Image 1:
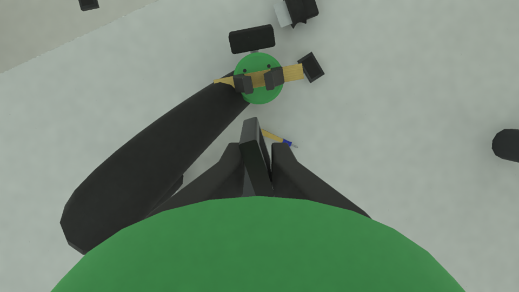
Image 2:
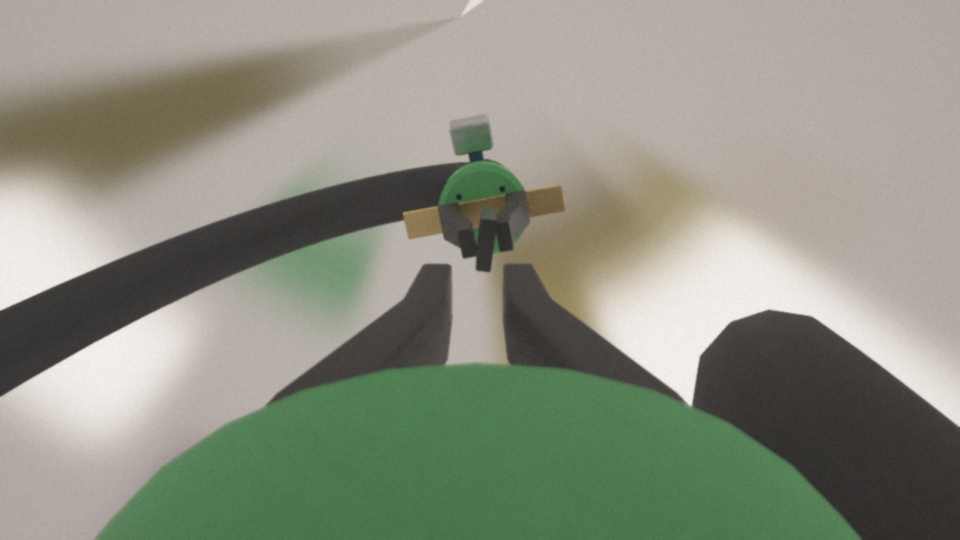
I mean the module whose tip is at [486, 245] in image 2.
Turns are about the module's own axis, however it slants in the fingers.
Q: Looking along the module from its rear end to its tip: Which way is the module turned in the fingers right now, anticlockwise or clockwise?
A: anticlockwise
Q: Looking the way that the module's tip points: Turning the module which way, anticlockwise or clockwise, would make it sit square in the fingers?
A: clockwise
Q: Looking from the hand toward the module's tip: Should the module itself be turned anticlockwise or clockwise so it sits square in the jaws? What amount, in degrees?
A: clockwise, 17°
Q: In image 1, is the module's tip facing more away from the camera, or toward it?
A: away
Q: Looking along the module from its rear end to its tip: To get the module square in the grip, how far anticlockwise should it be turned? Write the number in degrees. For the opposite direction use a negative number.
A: -17
